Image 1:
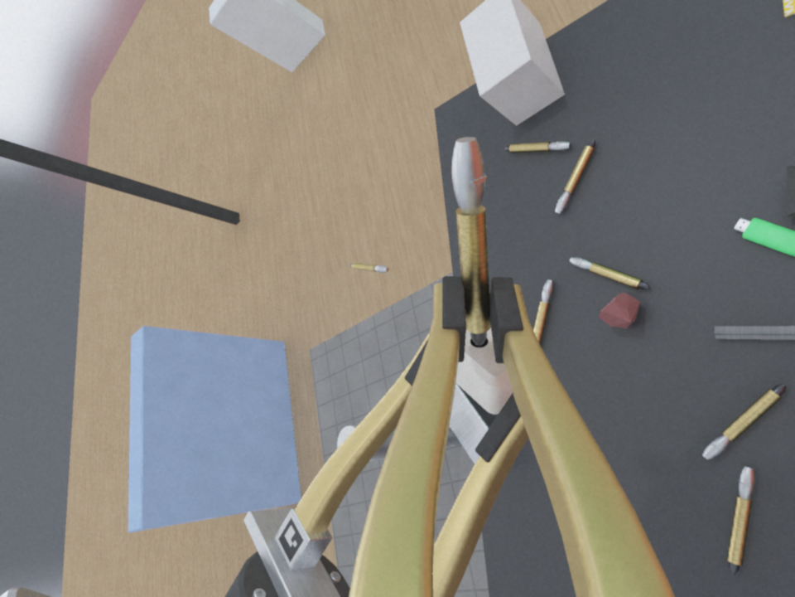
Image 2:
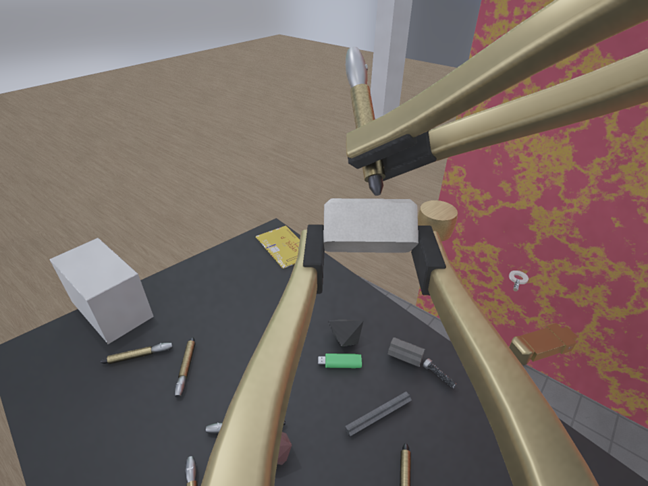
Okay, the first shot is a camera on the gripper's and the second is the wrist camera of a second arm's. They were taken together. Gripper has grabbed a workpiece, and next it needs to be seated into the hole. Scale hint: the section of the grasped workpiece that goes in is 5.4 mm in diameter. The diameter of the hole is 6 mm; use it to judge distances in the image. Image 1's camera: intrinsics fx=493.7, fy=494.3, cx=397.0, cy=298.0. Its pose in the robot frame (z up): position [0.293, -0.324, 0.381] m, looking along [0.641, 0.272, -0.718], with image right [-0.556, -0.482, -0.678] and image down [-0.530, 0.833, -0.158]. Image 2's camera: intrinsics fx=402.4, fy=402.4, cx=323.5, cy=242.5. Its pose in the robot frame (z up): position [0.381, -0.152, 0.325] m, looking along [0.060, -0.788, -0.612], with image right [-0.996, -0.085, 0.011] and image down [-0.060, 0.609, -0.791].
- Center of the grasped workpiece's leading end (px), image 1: (479, 343)
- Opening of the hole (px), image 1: (479, 341)
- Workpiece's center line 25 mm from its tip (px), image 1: (474, 274)
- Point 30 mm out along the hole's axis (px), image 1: (478, 268)
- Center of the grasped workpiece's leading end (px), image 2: (377, 194)
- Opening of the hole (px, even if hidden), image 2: (369, 204)
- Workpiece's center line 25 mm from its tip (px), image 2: (367, 134)
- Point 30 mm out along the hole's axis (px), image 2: (369, 129)
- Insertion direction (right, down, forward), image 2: [-0.02, 0.98, -0.19]
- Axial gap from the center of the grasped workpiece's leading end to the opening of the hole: 3.0 mm
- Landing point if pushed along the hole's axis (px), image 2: (377, 202)
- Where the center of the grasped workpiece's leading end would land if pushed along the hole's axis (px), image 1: (479, 349)
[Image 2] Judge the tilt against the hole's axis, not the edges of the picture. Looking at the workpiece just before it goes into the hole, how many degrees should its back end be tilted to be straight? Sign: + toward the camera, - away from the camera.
+3°
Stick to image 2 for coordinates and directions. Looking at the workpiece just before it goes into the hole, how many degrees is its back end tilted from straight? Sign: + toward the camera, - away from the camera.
-3°
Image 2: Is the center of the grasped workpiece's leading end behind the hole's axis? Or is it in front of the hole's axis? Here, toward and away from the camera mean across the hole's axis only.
In front
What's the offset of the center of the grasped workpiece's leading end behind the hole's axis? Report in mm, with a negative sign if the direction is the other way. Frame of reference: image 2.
-2.2
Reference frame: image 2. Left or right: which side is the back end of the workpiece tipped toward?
Left
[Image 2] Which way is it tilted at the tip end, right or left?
right
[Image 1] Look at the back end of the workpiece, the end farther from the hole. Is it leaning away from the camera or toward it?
Away
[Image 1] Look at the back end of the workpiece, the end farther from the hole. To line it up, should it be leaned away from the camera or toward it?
Toward it
